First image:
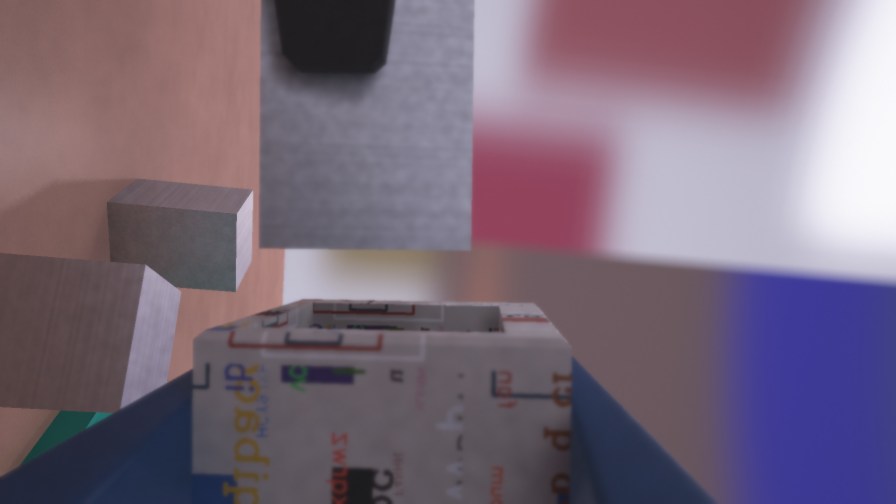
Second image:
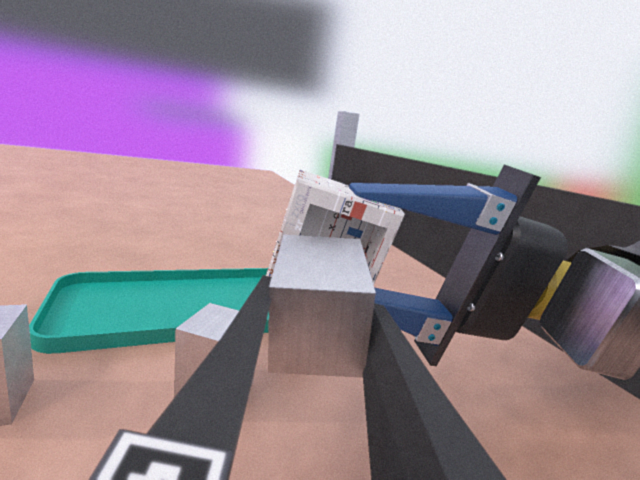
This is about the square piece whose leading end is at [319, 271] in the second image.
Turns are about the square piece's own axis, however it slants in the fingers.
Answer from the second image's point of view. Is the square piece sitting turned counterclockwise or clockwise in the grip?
counterclockwise
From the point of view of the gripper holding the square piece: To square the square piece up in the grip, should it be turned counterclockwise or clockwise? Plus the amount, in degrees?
clockwise, 12.2°
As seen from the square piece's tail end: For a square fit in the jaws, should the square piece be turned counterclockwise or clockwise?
clockwise
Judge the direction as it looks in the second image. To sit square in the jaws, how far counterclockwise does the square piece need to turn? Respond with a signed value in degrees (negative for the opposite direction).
-12.2
